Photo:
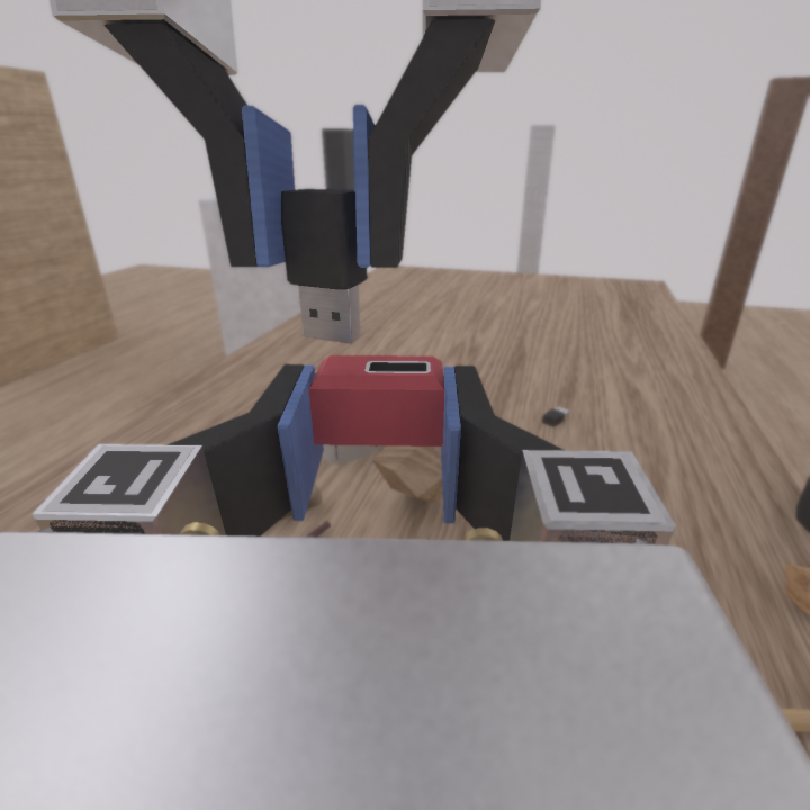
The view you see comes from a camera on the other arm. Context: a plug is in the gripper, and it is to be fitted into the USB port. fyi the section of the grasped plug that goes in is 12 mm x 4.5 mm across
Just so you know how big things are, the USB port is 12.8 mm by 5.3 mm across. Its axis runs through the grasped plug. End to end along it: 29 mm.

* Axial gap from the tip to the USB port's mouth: 7.0 mm
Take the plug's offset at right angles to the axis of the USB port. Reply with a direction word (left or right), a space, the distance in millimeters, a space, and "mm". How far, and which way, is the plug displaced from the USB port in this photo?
left 14.2 mm
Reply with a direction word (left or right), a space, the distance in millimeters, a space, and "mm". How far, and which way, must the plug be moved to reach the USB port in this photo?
right 14.2 mm
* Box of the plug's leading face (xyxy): [302, 331, 361, 344]
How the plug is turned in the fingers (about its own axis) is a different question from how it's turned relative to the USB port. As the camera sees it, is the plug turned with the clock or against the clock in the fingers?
with
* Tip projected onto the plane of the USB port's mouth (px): (334, 367)
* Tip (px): (332, 337)
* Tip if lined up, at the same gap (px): (397, 337)
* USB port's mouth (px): (398, 367)
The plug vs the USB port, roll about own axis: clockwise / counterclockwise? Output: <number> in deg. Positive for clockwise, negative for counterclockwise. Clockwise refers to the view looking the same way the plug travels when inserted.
+21
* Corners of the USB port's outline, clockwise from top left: (370, 362), (426, 363), (426, 372), (368, 371)
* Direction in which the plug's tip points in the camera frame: [0.00, 0.89, 0.45]
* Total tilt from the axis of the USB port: 0°
